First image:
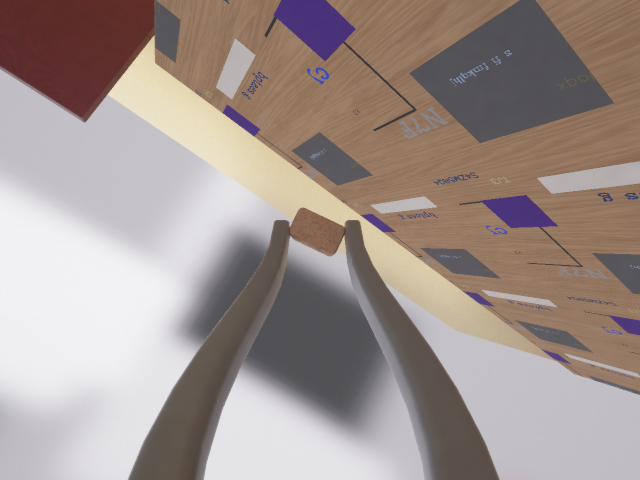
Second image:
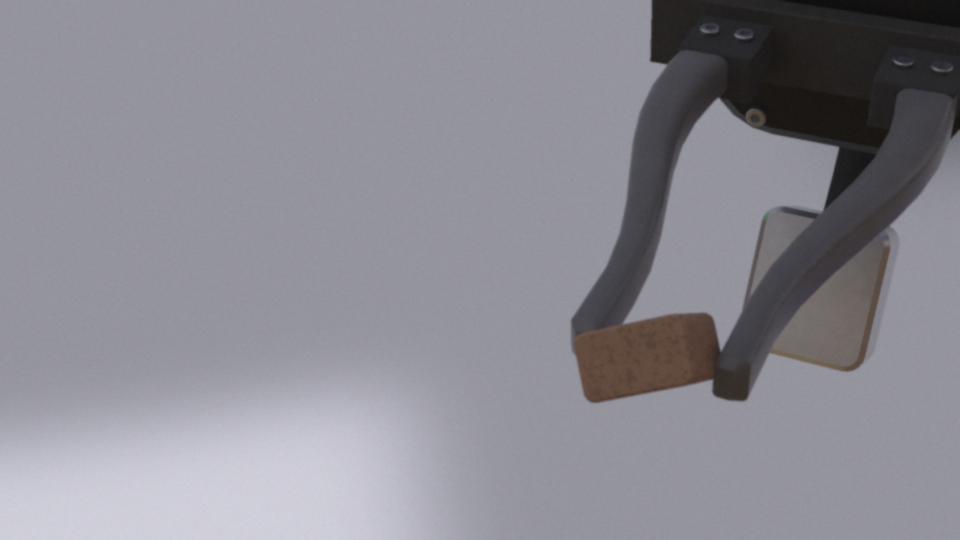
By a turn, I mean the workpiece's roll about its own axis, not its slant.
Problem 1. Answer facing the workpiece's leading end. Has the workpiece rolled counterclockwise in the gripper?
Yes
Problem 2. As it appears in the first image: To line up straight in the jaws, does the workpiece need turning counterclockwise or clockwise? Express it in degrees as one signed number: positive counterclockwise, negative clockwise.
25
